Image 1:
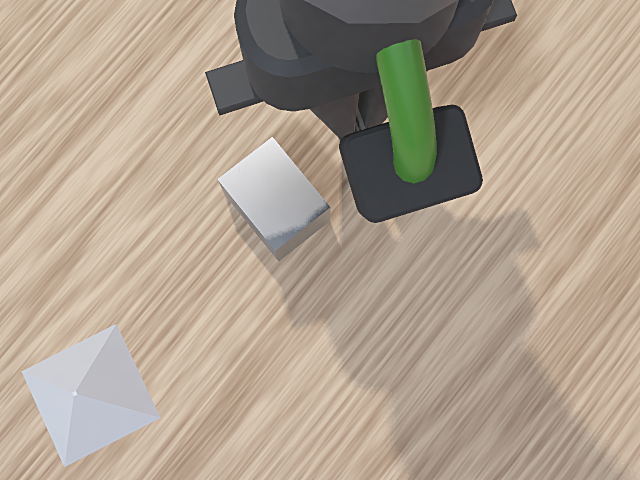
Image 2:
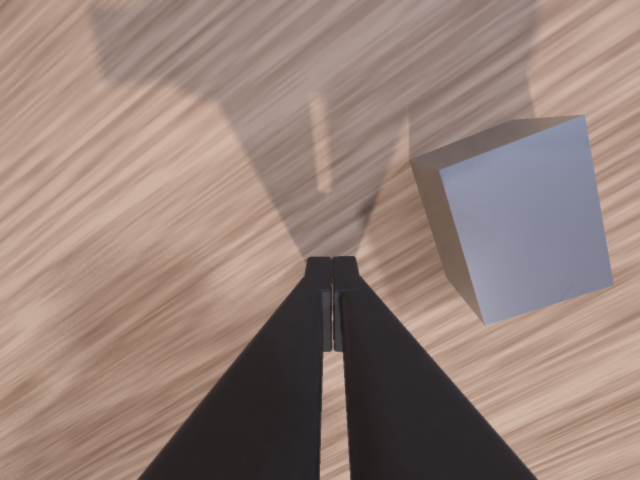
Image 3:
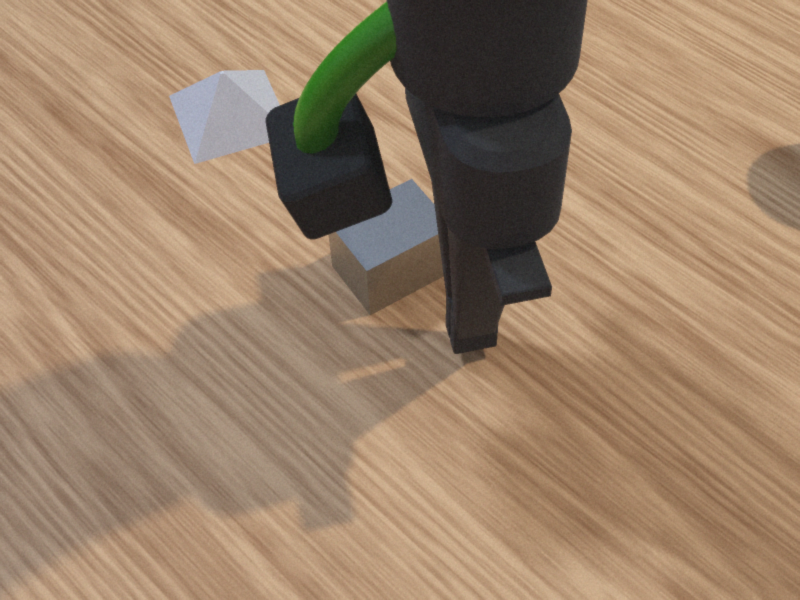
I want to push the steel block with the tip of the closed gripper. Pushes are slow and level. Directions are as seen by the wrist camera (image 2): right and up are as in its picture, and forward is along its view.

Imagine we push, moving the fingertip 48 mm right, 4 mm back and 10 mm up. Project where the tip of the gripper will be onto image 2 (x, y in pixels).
(486, 251)

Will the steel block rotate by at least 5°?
Yes.

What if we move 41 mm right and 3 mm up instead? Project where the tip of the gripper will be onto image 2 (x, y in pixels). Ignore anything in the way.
(459, 273)
